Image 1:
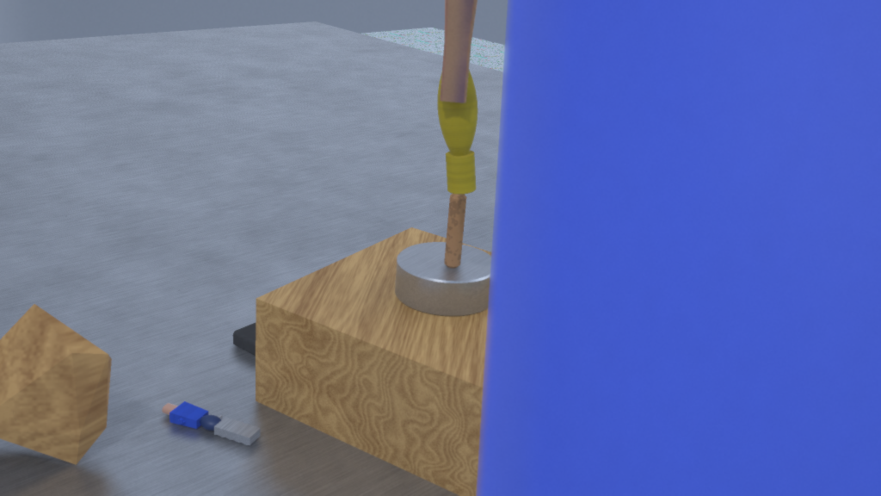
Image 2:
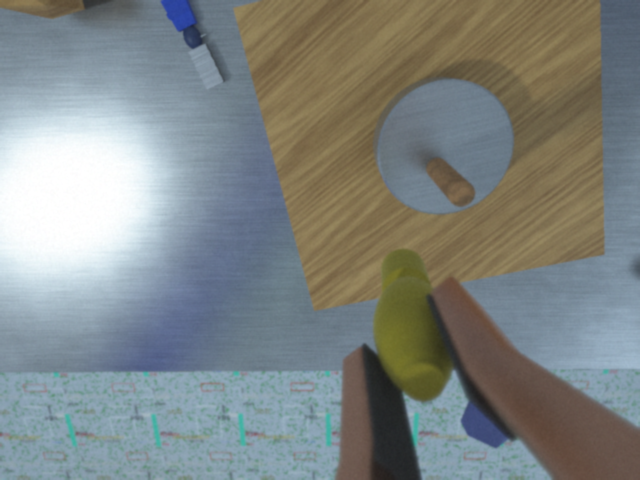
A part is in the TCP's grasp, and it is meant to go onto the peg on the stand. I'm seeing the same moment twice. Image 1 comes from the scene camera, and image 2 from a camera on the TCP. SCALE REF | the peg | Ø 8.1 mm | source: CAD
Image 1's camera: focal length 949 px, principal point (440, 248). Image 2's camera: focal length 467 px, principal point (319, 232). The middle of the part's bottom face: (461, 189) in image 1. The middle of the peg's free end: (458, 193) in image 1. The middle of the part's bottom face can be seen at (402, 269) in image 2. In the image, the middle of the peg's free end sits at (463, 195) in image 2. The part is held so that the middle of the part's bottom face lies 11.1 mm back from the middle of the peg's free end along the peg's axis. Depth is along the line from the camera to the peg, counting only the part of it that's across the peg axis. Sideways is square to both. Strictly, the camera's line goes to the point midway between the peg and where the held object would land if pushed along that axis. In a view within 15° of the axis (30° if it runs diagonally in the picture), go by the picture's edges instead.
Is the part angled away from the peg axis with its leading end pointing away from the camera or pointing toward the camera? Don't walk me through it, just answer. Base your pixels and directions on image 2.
away
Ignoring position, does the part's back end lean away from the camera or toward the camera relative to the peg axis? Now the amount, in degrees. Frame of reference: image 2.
toward, 8°
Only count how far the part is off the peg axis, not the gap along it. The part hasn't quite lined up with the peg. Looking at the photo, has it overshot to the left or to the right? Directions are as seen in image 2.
It has overshot to the left.
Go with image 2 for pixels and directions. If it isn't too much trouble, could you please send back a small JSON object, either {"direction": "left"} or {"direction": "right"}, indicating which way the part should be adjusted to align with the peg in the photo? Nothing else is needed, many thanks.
{"direction": "right"}
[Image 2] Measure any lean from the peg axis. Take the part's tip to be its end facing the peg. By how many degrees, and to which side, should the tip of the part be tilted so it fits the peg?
2° to the left
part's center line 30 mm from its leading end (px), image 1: (458, 124)
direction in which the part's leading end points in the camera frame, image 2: [0.11, -0.26, 0.96]
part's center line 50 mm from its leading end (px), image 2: (418, 357)
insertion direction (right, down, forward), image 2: [0.02, -0.36, 0.93]
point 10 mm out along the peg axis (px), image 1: (460, 173)
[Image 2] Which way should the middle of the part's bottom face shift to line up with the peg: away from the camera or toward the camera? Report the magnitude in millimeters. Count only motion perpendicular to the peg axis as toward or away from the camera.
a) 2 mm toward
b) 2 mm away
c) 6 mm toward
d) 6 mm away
c
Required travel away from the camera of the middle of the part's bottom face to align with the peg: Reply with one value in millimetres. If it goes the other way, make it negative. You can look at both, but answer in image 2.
-6
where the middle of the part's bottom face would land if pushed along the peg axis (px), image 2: (397, 254)
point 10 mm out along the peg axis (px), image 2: (472, 205)
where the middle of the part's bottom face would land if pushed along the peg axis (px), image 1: (459, 213)
